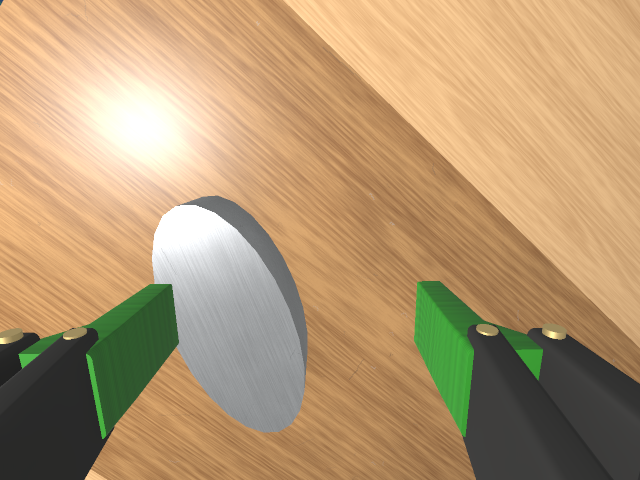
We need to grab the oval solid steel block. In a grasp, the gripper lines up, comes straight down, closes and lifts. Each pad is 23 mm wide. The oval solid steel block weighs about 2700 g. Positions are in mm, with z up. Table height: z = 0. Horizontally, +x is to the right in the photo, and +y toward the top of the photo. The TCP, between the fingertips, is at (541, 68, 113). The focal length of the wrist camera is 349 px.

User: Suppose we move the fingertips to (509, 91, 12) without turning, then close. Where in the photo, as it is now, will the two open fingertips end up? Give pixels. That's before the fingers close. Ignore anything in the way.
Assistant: (187, 205) and (322, 204)

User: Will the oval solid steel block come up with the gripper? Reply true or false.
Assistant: false
